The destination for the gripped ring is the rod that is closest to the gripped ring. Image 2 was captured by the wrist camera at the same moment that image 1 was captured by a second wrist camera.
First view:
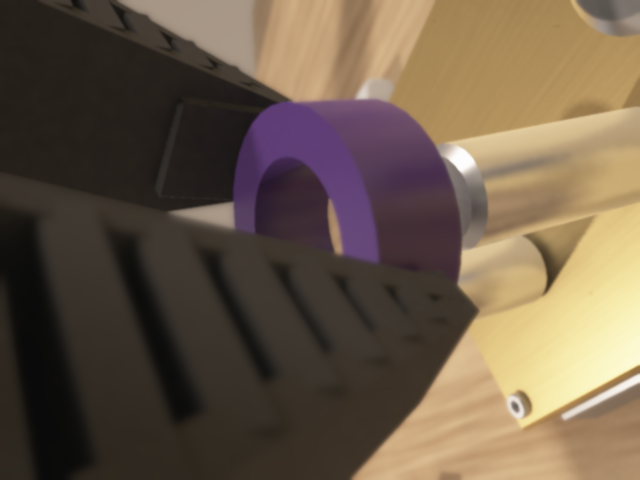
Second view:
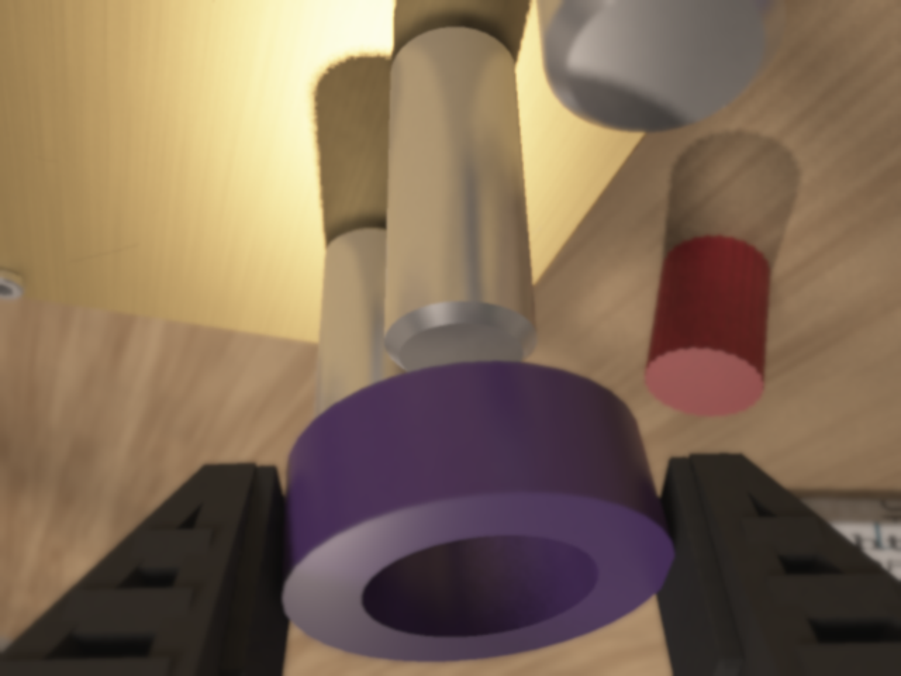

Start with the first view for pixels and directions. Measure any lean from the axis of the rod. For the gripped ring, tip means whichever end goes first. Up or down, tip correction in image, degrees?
Up 2.7°
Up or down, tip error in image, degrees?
Down 2.7°
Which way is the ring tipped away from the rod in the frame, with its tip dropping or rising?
dropping
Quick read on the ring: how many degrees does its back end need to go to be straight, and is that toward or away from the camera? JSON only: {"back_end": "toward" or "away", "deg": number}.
{"back_end": "away", "deg": 9.2}
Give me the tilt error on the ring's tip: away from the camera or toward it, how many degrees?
Away from the camera, 9.2°
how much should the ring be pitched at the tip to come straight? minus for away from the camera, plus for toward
+9.2°
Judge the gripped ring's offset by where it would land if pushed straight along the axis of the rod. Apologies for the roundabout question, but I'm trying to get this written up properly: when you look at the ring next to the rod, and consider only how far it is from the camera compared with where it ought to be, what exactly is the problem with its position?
It's too far from the camera
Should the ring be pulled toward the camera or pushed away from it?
pulled
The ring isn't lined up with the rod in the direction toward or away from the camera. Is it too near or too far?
Too far
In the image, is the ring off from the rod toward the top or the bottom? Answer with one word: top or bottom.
bottom
